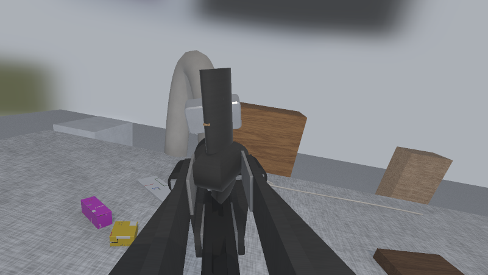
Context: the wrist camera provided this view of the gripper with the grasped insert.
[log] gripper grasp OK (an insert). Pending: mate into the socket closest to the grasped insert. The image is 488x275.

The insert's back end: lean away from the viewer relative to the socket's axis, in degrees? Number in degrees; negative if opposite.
0

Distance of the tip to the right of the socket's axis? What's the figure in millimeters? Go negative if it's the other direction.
+4.6

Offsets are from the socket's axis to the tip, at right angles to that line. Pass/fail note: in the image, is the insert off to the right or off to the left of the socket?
Off to the right

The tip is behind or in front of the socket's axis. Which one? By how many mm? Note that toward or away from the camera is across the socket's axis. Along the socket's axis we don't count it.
Behind, 4.5 mm

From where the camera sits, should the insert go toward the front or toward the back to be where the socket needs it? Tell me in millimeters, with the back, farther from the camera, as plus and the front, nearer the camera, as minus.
-4.5 mm

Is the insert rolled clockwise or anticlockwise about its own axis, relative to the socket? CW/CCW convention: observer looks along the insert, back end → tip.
Clockwise

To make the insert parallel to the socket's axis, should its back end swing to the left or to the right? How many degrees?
0°
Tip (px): (223, 199)
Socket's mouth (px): (217, 204)
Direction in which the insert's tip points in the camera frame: [0.06, 0.90, 0.42]
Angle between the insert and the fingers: 90°
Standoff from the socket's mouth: 1.0 mm
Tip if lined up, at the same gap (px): (217, 202)
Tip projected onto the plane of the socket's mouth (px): (223, 200)
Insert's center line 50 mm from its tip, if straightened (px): (219, 131)
